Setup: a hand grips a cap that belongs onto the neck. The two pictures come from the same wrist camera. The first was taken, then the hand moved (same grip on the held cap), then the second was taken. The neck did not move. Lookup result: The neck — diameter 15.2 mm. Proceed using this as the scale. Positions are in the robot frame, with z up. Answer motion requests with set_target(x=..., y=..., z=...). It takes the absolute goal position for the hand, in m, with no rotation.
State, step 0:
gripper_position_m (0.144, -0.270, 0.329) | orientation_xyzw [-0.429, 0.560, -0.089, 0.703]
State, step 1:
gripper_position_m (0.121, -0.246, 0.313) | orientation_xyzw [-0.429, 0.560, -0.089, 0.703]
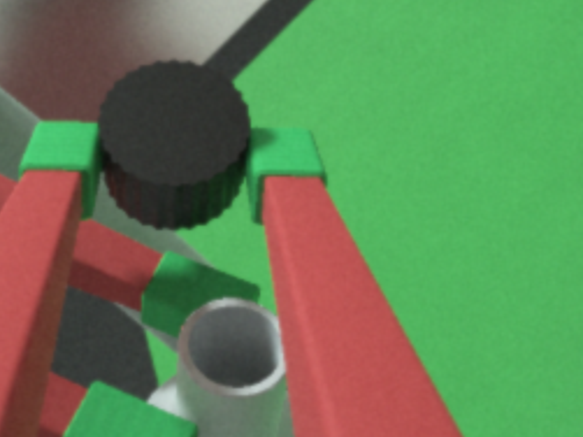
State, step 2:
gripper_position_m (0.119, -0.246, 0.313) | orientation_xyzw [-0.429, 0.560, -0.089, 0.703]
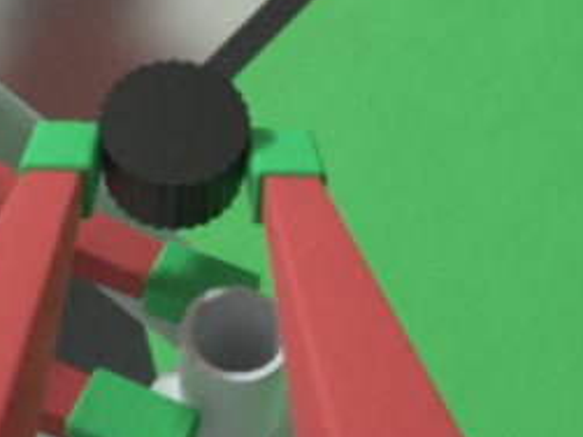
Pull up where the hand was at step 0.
(0.144, -0.270, 0.329)
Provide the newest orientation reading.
[-0.429, 0.560, -0.089, 0.703]
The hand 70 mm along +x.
set_target(x=0.189, y=-0.246, z=0.313)
